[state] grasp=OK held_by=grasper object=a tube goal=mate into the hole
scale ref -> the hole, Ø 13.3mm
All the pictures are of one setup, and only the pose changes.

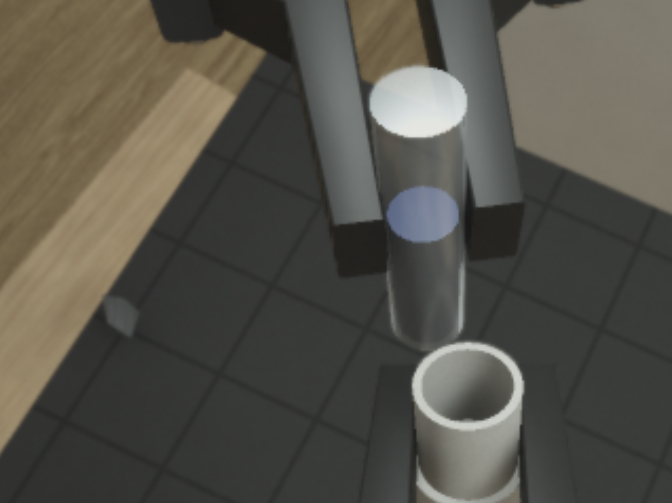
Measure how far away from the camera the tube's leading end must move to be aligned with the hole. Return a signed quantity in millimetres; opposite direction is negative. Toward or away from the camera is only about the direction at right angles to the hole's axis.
-2
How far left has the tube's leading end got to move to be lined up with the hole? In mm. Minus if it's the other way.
-5
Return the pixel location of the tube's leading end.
(427, 323)
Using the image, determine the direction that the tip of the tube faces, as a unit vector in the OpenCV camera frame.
[0.00, 0.49, 0.87]

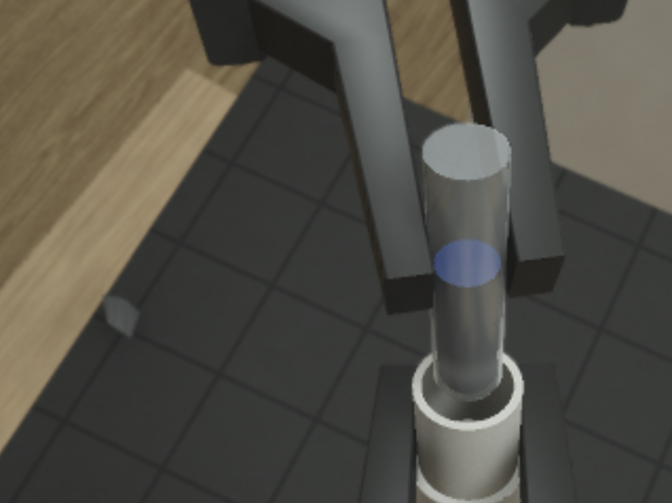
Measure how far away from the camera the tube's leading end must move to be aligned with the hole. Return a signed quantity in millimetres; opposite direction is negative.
0
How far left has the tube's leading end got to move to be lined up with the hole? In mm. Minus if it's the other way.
0
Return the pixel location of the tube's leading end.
(467, 376)
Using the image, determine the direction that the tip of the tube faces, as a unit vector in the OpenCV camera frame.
[0.01, 0.60, 0.80]
